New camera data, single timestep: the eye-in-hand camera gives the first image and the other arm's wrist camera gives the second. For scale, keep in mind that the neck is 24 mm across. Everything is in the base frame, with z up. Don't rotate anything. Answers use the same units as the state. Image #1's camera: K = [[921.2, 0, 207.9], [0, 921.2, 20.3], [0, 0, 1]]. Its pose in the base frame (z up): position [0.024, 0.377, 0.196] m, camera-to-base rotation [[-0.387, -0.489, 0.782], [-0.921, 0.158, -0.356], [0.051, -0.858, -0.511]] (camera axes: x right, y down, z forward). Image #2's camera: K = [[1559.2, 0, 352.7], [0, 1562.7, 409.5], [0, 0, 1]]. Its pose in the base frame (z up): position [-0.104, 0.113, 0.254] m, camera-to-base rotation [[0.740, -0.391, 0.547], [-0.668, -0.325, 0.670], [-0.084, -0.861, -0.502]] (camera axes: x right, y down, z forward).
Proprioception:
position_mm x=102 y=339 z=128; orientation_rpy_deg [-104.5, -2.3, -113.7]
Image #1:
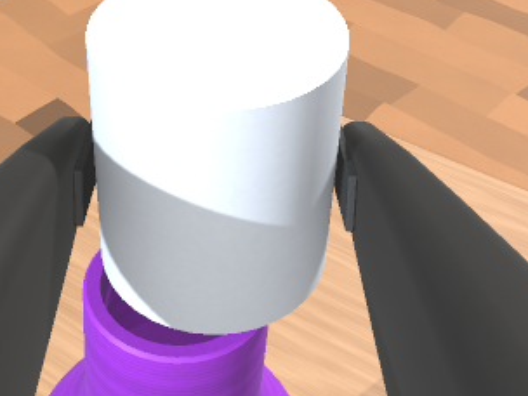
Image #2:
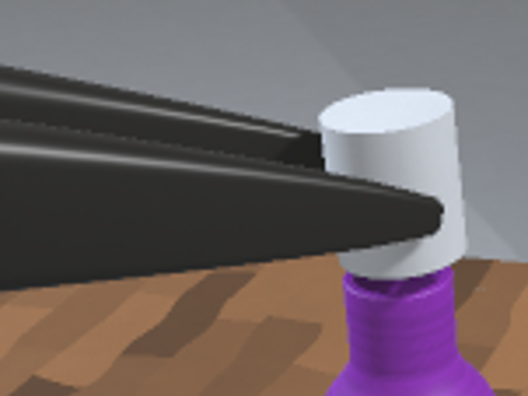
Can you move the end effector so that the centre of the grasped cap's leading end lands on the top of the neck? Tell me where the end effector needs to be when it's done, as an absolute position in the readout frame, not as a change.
x=104 y=343 z=121
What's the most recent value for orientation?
[-104.5, -2.3, -113.7]
